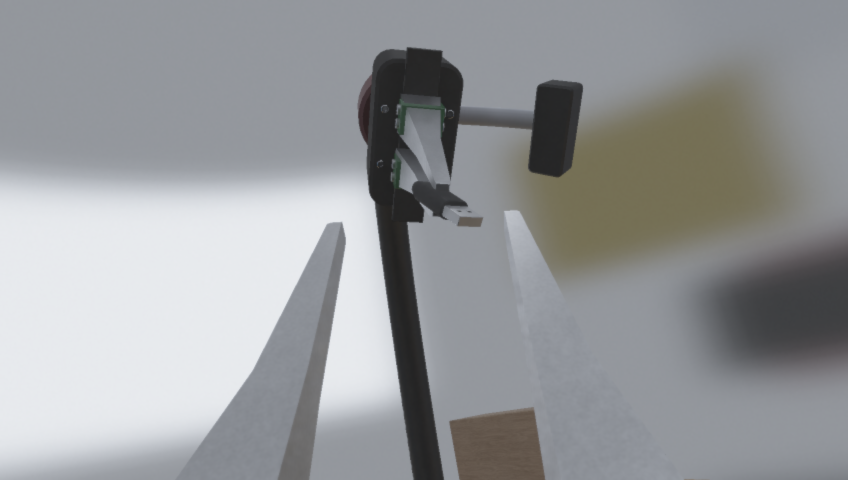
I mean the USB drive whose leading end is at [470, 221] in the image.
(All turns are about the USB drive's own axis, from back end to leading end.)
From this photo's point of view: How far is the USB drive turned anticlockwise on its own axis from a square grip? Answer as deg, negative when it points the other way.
-8

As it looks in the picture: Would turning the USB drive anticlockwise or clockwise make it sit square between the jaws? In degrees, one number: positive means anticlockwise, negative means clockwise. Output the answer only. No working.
8
